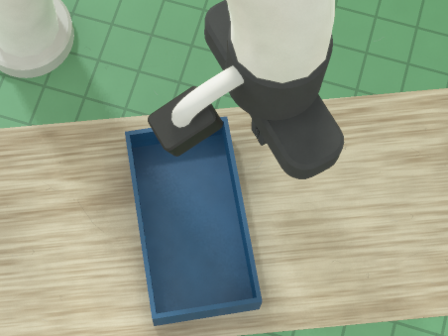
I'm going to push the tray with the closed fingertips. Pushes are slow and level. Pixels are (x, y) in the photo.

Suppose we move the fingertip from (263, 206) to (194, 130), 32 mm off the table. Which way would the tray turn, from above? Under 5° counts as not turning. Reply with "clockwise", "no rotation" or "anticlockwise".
anticlockwise
